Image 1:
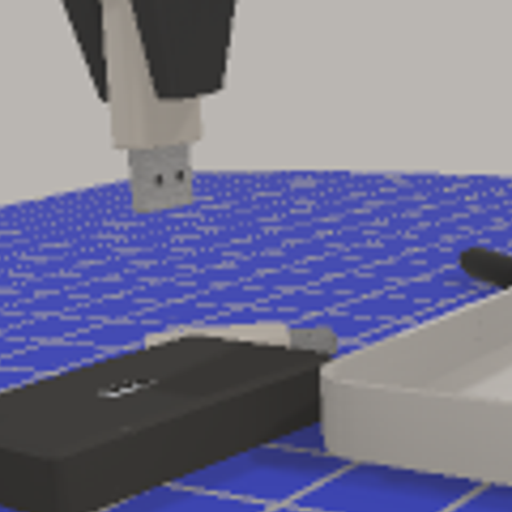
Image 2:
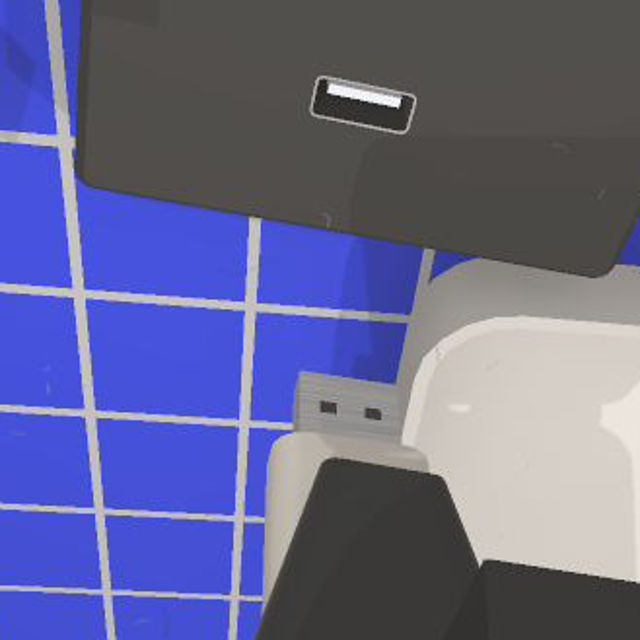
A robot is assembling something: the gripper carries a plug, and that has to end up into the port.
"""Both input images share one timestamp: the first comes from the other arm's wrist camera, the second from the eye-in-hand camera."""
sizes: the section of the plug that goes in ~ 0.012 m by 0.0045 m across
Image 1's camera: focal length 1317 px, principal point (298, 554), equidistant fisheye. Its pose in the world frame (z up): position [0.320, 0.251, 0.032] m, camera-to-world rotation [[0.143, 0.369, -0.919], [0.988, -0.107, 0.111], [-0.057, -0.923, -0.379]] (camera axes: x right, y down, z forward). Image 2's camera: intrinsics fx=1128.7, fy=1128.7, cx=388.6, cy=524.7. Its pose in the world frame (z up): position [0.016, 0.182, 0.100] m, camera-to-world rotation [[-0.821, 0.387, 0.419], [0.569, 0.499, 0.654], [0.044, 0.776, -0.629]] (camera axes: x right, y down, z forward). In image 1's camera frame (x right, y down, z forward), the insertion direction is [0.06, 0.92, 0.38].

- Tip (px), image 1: (163, 207)
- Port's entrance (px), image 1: (125, 388)
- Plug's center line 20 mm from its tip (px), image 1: (155, 103)
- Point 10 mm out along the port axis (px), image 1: (120, 340)
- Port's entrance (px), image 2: (363, 105)
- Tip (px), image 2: (345, 389)
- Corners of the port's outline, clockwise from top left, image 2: (319, 77), (415, 97), (405, 132), (311, 113)
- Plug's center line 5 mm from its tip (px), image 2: (346, 419)
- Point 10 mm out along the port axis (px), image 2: (365, 148)
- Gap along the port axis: 37.3 mm
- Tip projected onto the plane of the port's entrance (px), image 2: (340, 204)
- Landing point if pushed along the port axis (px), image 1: (179, 397)

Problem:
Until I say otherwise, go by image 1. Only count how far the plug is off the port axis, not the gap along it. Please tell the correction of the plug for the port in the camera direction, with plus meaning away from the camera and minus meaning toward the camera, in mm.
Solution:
+11.4 mm
